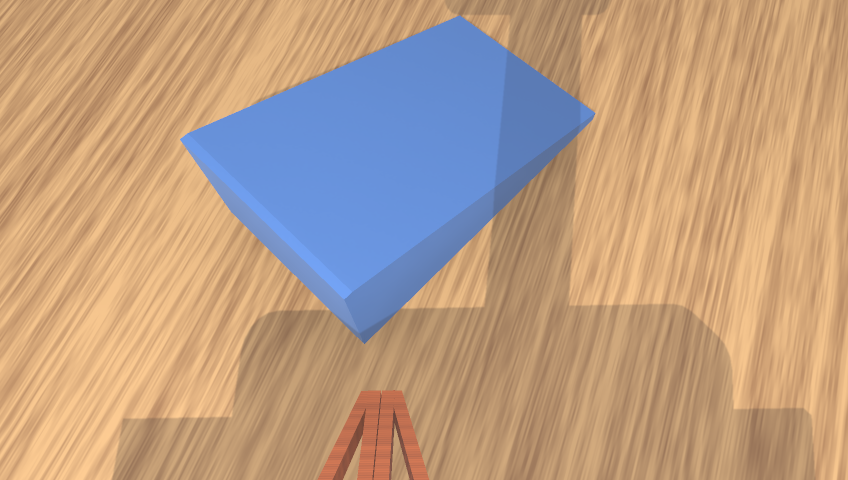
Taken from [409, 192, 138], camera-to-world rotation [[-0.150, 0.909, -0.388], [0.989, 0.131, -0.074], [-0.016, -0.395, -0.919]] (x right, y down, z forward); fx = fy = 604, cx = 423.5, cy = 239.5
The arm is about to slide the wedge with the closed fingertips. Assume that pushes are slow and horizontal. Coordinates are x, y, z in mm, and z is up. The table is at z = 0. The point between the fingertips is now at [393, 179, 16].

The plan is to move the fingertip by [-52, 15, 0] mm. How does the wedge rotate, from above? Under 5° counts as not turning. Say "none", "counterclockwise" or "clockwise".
counterclockwise

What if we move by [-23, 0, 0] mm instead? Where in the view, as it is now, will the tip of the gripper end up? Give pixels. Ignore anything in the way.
[401, 288]

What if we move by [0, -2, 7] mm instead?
[371, 391]

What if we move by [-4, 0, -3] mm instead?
[386, 382]

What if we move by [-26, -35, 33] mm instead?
[189, 182]
